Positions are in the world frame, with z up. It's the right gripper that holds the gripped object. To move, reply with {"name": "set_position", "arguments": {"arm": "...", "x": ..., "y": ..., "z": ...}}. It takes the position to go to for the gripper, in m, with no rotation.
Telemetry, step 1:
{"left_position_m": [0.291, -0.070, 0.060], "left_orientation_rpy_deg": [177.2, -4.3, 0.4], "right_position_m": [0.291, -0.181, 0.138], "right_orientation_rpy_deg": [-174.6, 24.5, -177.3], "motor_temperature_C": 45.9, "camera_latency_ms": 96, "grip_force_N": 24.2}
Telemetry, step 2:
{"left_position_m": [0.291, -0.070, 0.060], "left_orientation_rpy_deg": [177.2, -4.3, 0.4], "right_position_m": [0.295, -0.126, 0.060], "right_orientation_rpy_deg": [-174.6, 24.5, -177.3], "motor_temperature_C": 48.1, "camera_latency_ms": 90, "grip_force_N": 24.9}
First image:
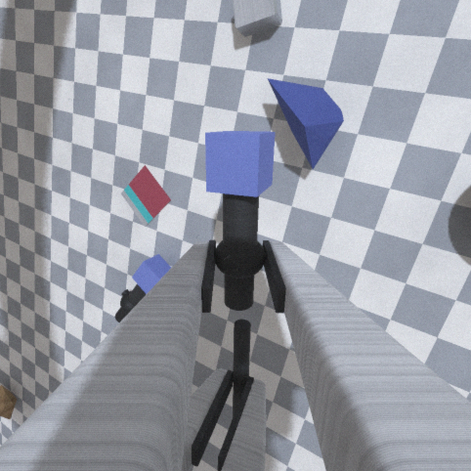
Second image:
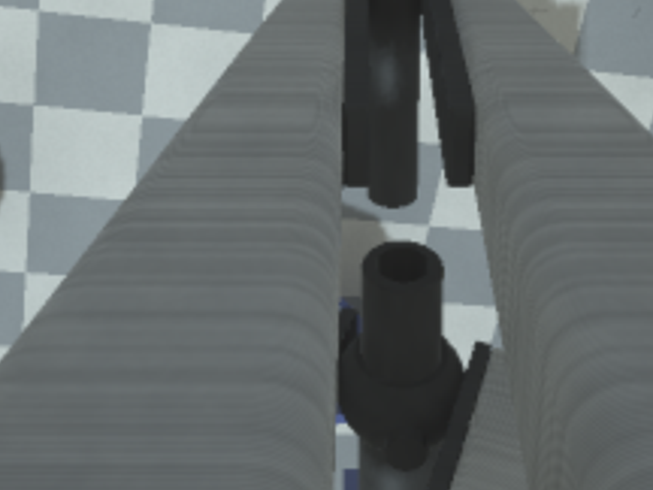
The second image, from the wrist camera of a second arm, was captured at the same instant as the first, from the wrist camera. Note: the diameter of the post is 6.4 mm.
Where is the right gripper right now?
[0.295, -0.126, 0.060]
